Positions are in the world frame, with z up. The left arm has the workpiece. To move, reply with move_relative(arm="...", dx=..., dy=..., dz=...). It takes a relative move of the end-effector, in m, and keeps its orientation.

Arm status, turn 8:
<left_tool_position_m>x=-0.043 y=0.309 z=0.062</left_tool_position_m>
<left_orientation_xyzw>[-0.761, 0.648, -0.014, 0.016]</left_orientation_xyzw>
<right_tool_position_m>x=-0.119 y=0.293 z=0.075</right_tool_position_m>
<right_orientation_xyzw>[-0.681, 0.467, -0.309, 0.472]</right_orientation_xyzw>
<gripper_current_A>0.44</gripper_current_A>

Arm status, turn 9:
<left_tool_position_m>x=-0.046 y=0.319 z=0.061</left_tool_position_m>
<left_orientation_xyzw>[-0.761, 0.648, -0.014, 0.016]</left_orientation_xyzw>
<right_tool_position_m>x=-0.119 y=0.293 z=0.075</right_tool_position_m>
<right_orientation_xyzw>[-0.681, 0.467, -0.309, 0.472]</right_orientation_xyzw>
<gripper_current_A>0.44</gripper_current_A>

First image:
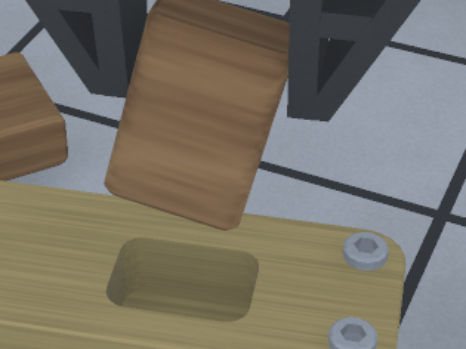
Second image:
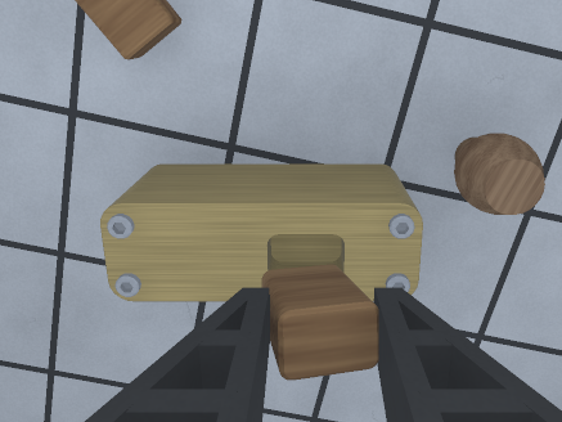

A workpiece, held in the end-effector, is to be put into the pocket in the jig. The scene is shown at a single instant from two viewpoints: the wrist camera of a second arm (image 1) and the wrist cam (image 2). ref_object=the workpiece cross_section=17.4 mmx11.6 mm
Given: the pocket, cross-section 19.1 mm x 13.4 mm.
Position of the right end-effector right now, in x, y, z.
x=-0.119 y=0.293 z=0.075
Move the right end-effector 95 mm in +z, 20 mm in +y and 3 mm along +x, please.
move_relative(arm="right", dx=0.003, dy=0.020, dz=0.095)
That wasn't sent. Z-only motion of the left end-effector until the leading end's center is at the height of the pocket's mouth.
move_relative(arm="left", dx=0.000, dy=0.000, dz=-0.015)
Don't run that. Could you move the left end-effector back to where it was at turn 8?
move_relative(arm="left", dx=0.003, dy=-0.010, dz=0.001)
